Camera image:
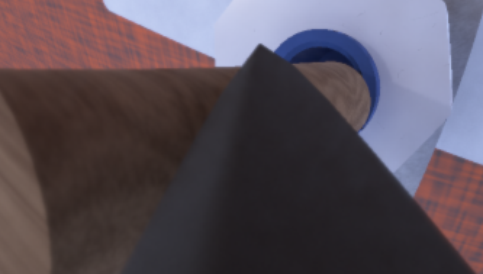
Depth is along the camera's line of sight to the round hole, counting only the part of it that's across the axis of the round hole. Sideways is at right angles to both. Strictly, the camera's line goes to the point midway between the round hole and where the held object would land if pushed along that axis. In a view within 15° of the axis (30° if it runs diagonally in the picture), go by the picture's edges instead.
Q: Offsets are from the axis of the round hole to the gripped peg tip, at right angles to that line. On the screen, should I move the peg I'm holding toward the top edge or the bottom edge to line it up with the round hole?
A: top
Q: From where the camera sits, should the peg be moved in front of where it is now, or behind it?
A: behind
